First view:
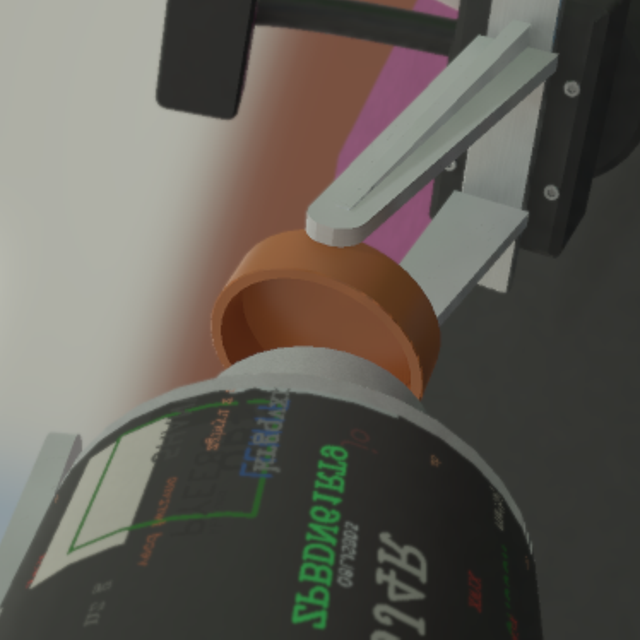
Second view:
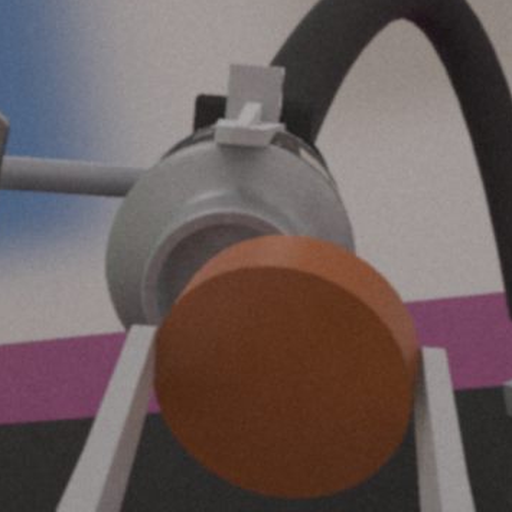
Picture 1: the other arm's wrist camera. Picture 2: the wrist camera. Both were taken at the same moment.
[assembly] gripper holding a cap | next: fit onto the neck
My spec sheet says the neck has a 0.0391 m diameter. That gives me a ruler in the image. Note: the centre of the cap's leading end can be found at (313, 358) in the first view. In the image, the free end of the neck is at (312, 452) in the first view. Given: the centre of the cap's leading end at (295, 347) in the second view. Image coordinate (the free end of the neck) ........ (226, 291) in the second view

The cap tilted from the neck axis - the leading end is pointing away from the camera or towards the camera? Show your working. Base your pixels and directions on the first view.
Leading end at (313, 358)
10 mm back along its center line: (331, 325)
If it were straight, that would be at (319, 331)
The difference has a component of 9.8 px towards the camera
At about 4.16 px/mm, that's 9.8 / 4.16 = 2.4 mm
Its rear end leans asin(2.4 / 10) = 14° that way, so its leading end points away from the camera
Final answer: away
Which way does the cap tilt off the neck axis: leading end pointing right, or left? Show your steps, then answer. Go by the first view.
Leading end at (313, 358)
10 mm back along its center line: (331, 325)
If it were straight, that would be at (319, 331)
The difference has a component of 10.9 px right
At about 4.85 px/mm, that's 10.9 / 4.85 = 2.2 mm
Its rear end leans asin(2.2 / 10) = 13° that way, so its leading end points left
Final answer: left
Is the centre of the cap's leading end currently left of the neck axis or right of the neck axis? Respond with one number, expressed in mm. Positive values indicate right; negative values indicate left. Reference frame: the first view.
-2.8
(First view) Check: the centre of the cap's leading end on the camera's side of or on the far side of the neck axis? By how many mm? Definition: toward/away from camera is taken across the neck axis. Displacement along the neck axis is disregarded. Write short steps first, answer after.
The first view: leading end at (313, 358), neck at (312, 452)
The second view: leading end at (295, 347), neck at (226, 291)
Let g be the gap along the axis, d the offset away from the first view's camera, and s the offset to the right in the first view
s ≈ -2.8 mm
In the first view it looks 17.7 mm out along the axis: 0.62 g - 0.78 d - 0.01 s = 17.7
In the second view it looks 14.4 mm across the axis (right is positive): 0.98 d + 0.18 s = 14.4
Solving: g = 47.6 mm, d = 15.2 mm
Final answer: 15.2 mm to the far side
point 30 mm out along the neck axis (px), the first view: (331, 345)
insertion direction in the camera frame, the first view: [-0.06, 0.38, -0.92]
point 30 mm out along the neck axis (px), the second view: (217, 332)
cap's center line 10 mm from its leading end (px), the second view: (282, 378)
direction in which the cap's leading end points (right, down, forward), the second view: [0.14, -0.28, 0.95]
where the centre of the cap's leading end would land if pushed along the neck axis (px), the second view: (292, 279)
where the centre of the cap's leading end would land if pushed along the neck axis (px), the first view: (279, 525)
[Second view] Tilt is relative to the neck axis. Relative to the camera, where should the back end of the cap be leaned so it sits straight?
Toward the camera
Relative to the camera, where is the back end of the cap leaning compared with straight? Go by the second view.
Away from the camera
